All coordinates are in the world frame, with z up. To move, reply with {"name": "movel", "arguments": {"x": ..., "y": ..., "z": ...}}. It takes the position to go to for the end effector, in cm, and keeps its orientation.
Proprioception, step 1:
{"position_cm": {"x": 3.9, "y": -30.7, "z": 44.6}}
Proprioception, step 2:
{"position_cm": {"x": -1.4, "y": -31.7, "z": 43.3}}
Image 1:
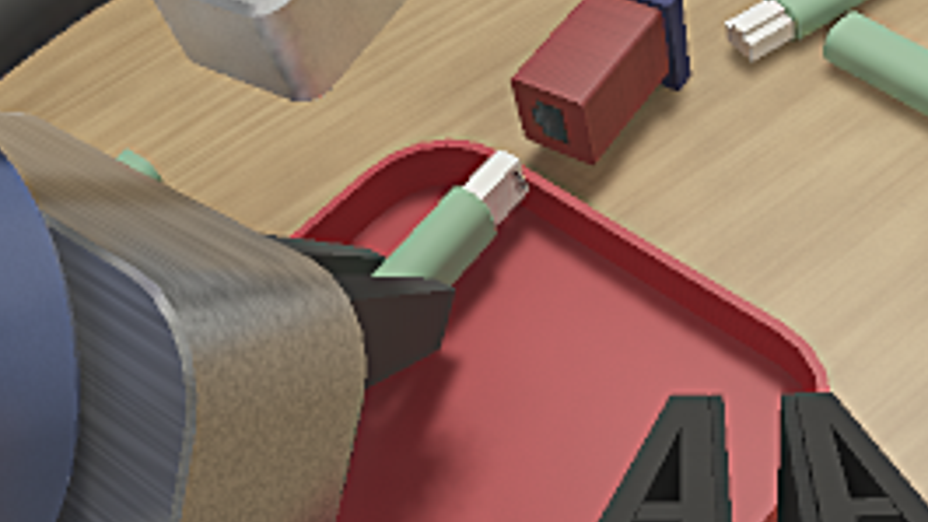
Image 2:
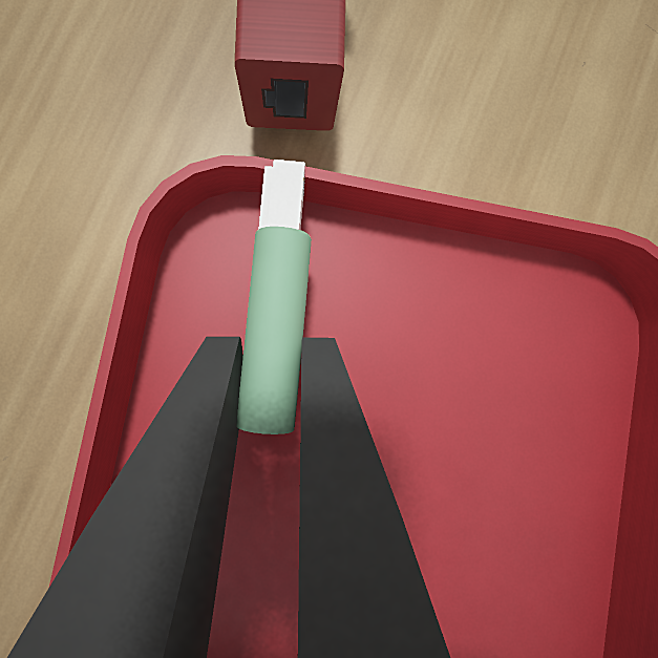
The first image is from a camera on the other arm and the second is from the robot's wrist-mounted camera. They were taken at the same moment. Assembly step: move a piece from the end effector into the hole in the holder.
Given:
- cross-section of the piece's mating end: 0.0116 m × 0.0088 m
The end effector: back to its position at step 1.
{"name": "movel", "arguments": {"x": 3.9, "y": -30.7, "z": 44.6}}
